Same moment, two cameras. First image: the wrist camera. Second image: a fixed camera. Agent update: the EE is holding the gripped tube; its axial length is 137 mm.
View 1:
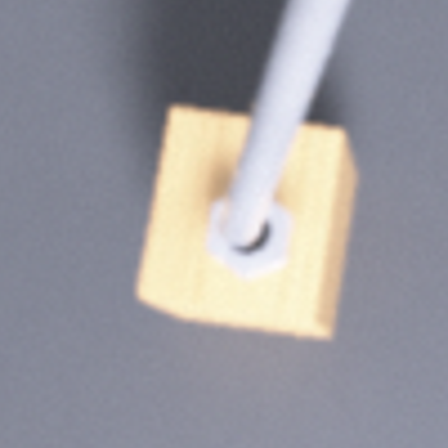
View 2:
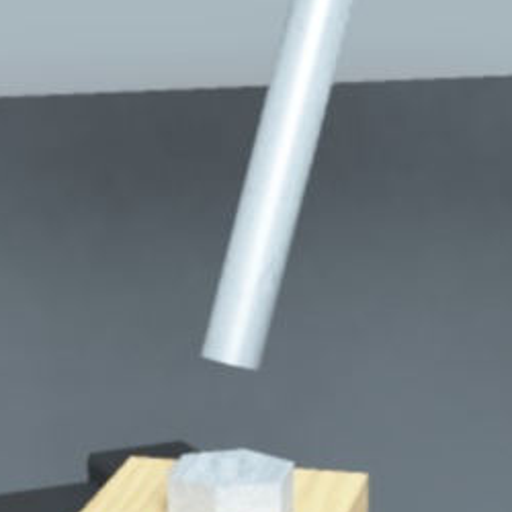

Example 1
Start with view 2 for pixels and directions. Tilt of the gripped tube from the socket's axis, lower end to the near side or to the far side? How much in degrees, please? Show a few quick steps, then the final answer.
If it were straight, the gripped tube would be seen about 75° from end-on
It's seen about 87° from end-on
Its rear end leans 87 - 75 = 12° to the far side, so its lower end points to the near side
Final answer: Near side, 12°
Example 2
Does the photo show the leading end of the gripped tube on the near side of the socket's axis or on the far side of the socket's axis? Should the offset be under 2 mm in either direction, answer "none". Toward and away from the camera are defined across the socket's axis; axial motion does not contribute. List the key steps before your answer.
Lower end at x=229, y=362, socket at x=230, y=468
Gap along the axis ≈ 13.6 mm
Pushed straight in, it lands at x=229, y=470
Its miss has a component of 2.0 px to the near side
Scale that way ≈ 2.5 px/mm
Offset = 2.0 / 2.5 = 0.8 mm
Final answer: none
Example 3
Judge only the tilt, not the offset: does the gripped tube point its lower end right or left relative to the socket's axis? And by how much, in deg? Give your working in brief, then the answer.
Lower end at x=229, y=362
30 mm back along its center line: x=292, y=117
If it were straight, that would be at x=229, y=113
The difference has a component of 63.6 px right
At about 8.66 px/mm, that's 63.6 / 8.66 = 7.3 mm
Its rear end leans asin(7.3 / 30) = 14° that way, so its lower end points left
Final answer: Left, 14°
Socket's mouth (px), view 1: x=248, y=231
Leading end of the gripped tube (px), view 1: x=238, y=226
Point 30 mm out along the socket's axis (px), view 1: x=226, y=207
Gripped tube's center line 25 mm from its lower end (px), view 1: x=257, y=171
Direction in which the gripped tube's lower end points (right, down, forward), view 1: [-0.26, 0.42, 0.87]
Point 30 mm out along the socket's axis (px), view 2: x=230, y=226
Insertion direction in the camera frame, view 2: [0.05, 0.97, 0.25]
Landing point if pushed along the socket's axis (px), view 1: x=247, y=236
